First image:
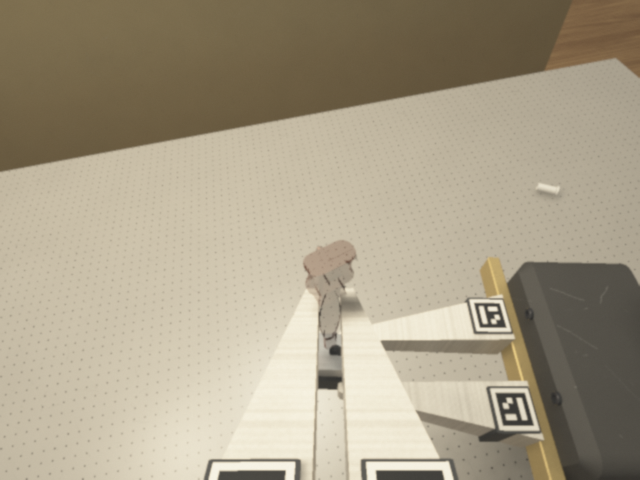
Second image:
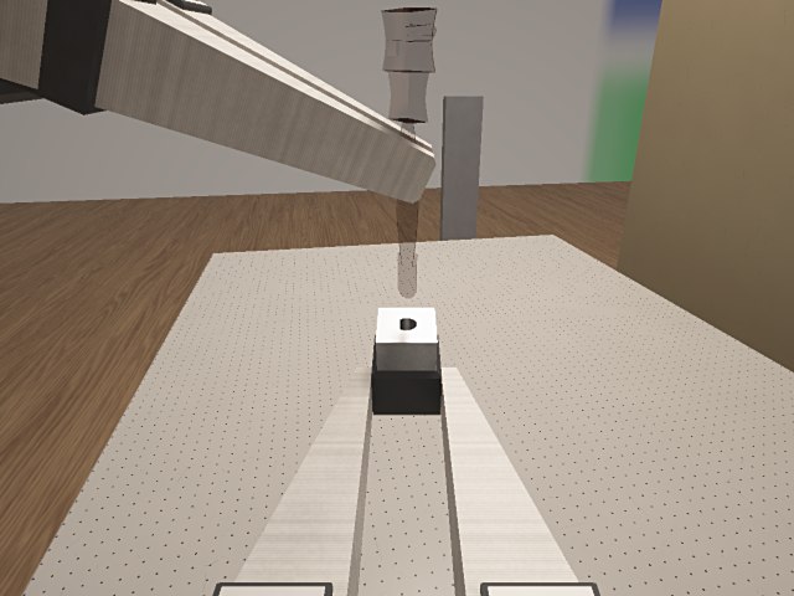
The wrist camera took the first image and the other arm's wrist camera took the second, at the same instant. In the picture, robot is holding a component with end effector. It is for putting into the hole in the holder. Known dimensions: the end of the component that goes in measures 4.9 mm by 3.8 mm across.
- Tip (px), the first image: (330, 345)
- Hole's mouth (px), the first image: (335, 351)
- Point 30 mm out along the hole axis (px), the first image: (347, 320)
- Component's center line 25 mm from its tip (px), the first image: (329, 317)
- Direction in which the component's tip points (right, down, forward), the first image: [0.01, 0.59, 0.81]
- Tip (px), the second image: (406, 295)
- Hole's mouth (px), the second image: (406, 324)
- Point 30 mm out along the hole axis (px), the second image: (406, 211)
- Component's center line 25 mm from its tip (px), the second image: (407, 195)
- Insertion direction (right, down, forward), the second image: [0.00, 0.84, 0.54]
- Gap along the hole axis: 6 mm
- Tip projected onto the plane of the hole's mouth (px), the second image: (406, 317)
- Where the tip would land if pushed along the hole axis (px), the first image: (328, 350)
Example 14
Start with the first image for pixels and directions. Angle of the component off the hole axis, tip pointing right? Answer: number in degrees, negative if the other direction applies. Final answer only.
6
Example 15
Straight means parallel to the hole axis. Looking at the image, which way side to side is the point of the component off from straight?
Right
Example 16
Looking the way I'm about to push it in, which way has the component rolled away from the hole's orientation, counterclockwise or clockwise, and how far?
Counterclockwise, 29°.
